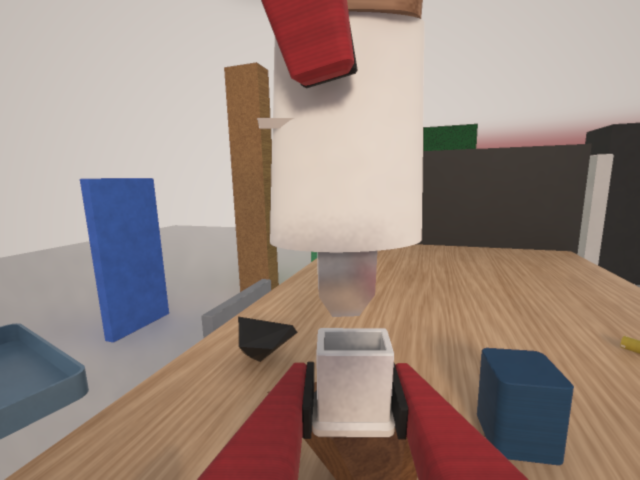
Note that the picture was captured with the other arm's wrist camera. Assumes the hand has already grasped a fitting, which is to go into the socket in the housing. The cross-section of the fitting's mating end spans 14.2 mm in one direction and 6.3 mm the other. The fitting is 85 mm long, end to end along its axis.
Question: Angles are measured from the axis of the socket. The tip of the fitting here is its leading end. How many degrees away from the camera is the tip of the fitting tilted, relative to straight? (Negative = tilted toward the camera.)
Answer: 3°

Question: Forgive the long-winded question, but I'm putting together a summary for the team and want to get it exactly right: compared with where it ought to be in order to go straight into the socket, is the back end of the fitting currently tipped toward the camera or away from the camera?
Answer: Toward

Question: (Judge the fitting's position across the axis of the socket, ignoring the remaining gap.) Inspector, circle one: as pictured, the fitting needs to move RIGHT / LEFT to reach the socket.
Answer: Right

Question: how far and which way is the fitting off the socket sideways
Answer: 2.5 mm left

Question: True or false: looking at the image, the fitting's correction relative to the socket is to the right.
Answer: True

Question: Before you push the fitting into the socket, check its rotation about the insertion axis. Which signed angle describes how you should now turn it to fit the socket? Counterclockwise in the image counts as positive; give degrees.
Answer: -4°

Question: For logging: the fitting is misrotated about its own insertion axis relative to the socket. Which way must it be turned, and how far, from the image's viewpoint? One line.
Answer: clockwise 4 degrees

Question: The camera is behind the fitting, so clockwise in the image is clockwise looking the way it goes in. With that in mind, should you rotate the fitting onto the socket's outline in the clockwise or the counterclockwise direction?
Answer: Rotate it in the clockwise direction.

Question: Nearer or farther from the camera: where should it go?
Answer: nearer

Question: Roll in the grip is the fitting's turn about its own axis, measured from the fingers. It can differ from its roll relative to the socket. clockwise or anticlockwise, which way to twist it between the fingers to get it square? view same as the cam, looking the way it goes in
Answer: clockwise

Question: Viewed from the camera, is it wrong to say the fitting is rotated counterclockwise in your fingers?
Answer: No
